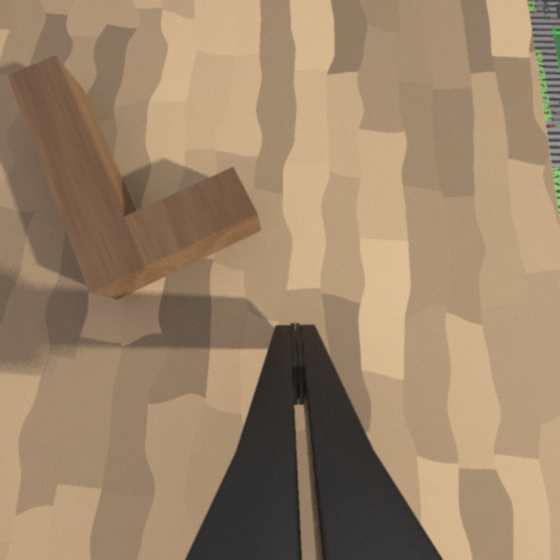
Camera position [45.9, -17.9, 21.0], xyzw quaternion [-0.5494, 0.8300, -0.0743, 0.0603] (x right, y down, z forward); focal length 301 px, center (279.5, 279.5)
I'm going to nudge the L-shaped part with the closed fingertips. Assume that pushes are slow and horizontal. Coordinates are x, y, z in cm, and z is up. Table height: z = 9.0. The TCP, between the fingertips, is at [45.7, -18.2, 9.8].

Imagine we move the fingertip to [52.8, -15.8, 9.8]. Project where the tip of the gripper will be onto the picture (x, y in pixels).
[169, 197]

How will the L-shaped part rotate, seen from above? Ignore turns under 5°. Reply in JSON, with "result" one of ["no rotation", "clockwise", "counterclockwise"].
{"result": "counterclockwise"}

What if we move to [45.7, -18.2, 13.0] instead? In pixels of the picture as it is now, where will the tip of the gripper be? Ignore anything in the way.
[298, 341]
